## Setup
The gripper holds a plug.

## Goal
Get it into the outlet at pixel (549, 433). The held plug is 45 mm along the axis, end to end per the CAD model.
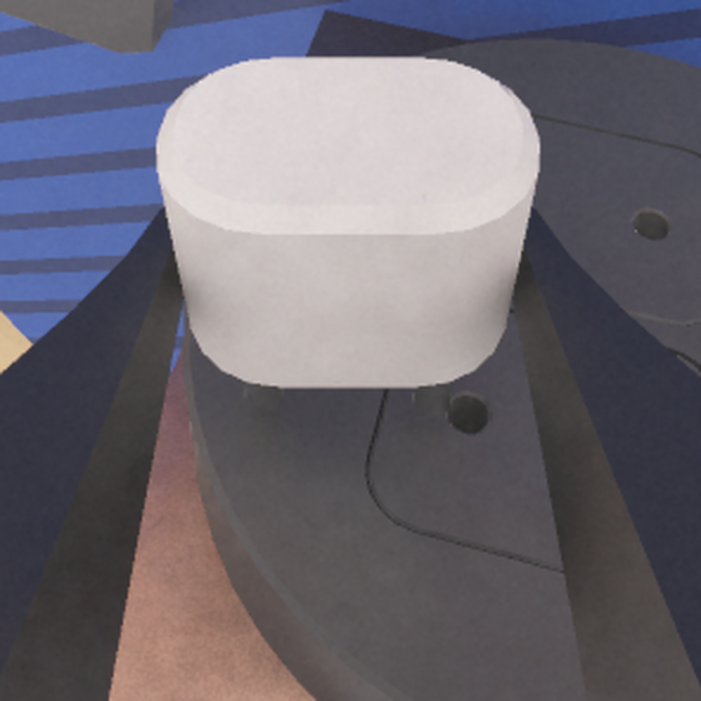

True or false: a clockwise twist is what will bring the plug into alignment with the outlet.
True
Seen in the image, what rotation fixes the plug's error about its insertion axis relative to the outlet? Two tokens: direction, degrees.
clockwise 15
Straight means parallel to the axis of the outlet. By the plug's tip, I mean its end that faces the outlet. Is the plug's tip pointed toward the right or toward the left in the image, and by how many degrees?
Toward the right, 3°
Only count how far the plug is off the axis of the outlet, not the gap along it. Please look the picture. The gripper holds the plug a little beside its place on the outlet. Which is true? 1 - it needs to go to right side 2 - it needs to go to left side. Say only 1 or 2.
1
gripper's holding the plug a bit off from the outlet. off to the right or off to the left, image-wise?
to the left
